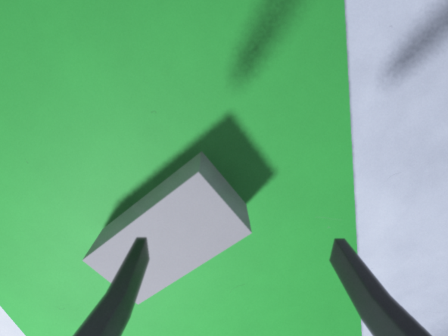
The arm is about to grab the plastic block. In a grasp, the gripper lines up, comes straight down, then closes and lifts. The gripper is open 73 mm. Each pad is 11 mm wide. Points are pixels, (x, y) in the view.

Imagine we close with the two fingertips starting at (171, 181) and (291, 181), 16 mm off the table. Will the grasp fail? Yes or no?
Yes
